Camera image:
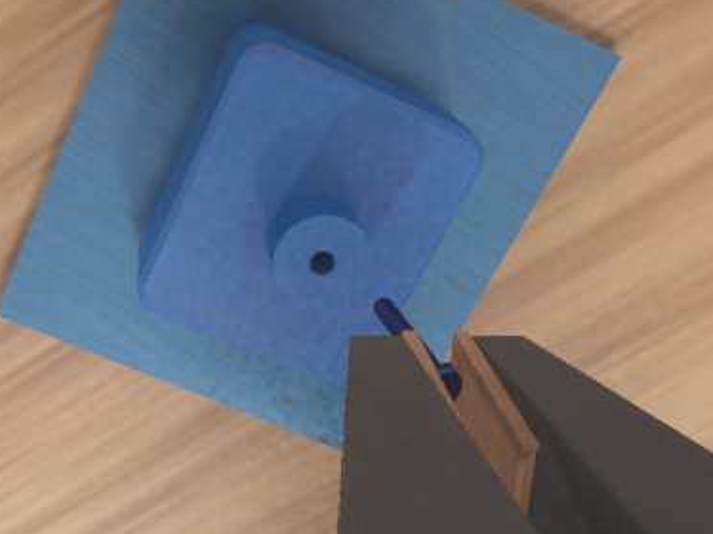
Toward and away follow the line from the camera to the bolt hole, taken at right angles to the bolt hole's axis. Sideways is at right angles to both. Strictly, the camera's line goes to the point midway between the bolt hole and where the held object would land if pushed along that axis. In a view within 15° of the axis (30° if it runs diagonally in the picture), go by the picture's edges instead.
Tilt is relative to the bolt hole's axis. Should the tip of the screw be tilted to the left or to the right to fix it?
The tip should be tilted to the right.
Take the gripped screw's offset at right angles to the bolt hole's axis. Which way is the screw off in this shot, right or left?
It's off to the right.
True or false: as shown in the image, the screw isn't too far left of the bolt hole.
True
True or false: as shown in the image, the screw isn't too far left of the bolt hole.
True
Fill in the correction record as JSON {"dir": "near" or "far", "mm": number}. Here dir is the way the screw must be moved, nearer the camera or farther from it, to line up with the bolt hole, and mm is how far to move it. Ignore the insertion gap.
{"dir": "far", "mm": 1.5}
